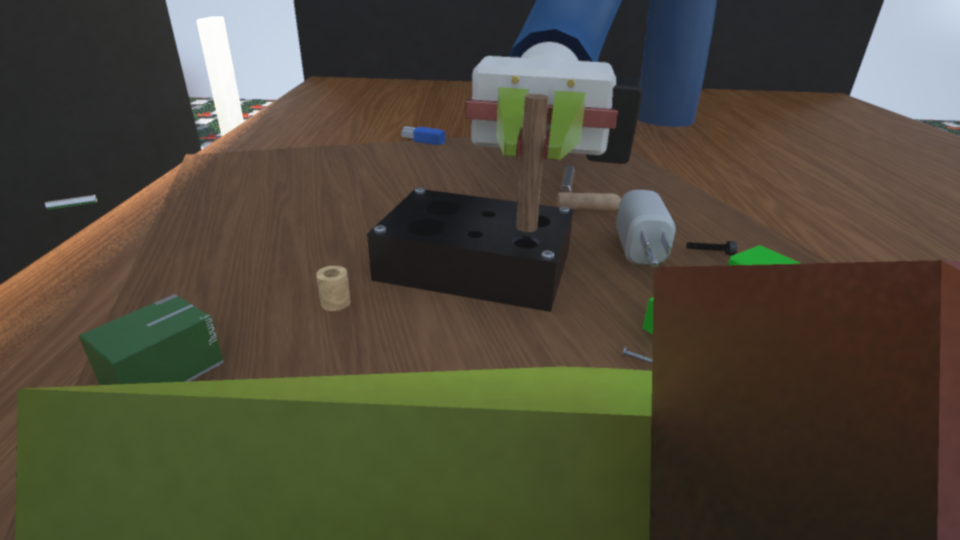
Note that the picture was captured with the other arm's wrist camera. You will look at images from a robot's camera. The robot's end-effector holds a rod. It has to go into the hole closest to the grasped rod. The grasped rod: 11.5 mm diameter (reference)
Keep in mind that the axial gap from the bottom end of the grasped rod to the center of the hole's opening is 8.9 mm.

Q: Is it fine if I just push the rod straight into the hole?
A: Yes. It's lined up and straight, so slide it straight in.
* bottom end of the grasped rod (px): [526, 227]
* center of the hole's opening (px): [525, 241]
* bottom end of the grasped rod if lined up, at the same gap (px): [526, 227]
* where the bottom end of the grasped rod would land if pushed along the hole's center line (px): [525, 241]
